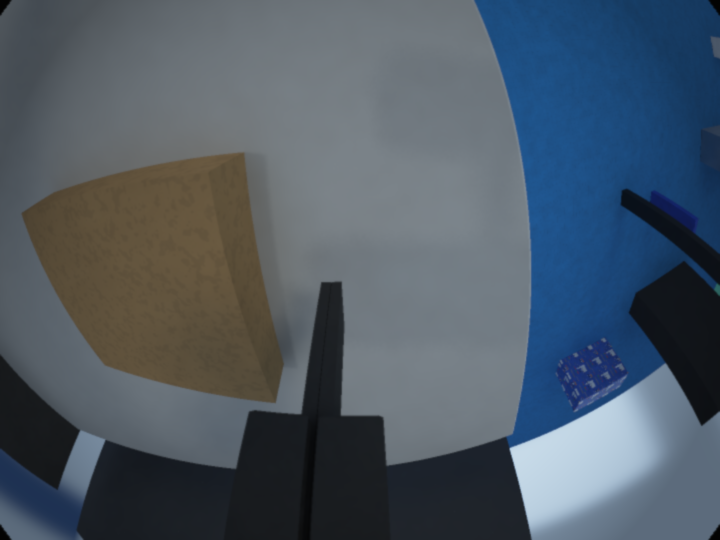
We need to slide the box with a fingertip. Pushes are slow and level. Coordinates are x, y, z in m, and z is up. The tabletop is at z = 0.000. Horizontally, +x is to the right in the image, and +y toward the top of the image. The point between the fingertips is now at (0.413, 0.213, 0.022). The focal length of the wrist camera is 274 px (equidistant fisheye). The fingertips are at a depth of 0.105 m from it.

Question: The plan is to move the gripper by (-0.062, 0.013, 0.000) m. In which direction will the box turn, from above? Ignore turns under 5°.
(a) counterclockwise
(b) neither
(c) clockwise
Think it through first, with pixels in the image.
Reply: The push goes from (333, 303) to (184, 277).
In the image, it goes mostly left.
The center of mass is at (138, 296). Projected to the push's height, it's at (131, 304).
The push's line passes above the center of mass.
Pushing left, above the center of mass, turns it counterclockwise.
Answer: a
